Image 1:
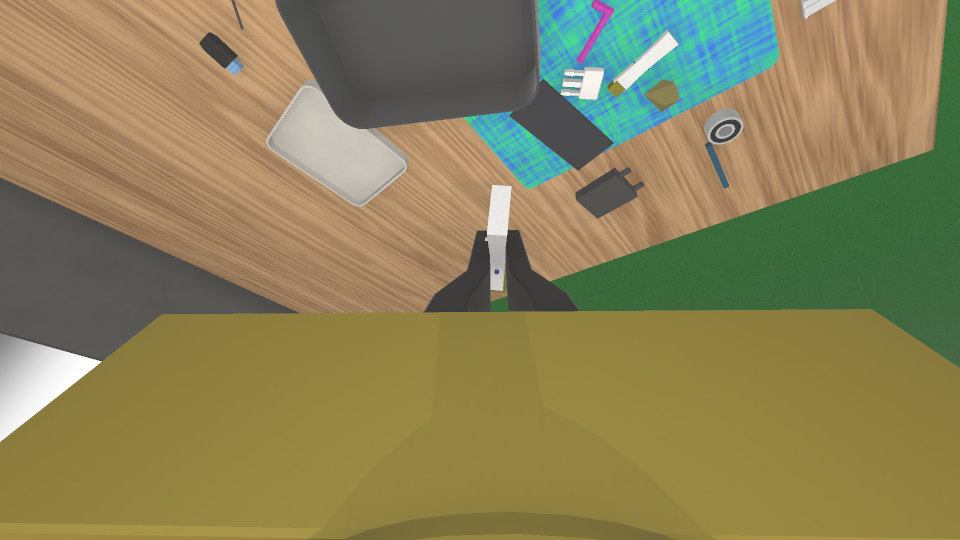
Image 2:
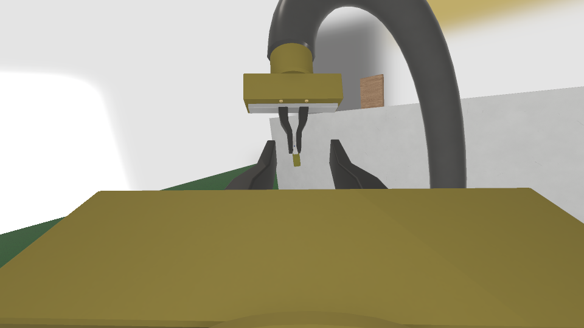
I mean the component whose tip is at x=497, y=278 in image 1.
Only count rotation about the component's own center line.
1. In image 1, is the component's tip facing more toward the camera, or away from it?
Away
